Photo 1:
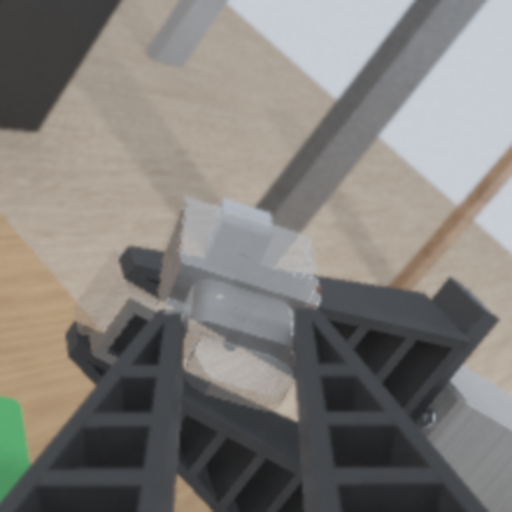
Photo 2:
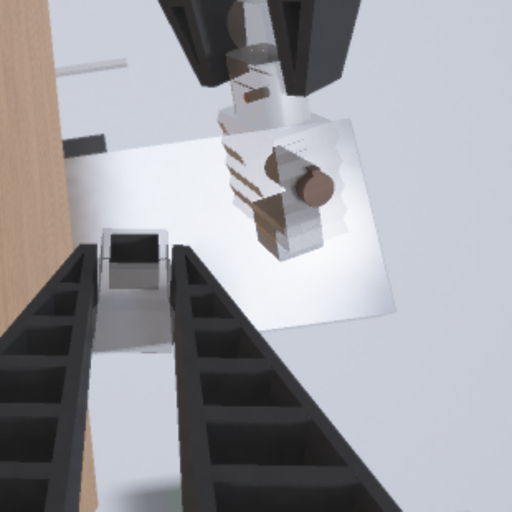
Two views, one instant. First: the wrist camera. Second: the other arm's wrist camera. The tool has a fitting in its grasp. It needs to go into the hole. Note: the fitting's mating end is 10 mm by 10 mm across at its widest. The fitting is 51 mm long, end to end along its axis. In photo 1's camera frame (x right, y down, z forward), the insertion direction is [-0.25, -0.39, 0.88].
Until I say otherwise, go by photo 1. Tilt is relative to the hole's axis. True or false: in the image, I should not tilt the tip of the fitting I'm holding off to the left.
False
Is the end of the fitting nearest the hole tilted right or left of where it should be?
right
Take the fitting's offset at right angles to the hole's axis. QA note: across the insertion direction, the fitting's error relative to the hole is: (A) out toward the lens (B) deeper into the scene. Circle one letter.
A
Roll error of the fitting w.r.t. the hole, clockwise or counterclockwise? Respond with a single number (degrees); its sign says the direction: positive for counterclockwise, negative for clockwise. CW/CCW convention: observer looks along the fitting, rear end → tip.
17
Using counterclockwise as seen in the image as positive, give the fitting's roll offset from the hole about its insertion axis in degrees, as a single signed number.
17
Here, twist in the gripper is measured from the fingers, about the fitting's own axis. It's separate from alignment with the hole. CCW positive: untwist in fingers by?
+21°
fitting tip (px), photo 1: (237, 224)
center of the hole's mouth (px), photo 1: (140, 343)
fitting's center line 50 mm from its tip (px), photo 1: (238, 391)
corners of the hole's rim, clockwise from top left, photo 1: (134, 313), (175, 334), (146, 372), (106, 352)
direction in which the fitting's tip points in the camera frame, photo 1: [0.00, -0.50, 0.86]
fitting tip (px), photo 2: (290, 245)
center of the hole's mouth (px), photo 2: (134, 248)
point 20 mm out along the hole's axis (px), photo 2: (135, 166)
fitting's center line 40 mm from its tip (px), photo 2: (263, 60)
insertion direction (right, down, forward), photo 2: [-0.01, 0.85, 0.52]
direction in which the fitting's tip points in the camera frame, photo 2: [0.22, 0.89, 0.40]
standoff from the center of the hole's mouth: 1.9 mm
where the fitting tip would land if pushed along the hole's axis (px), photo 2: (289, 252)
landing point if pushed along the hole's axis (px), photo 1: (235, 221)
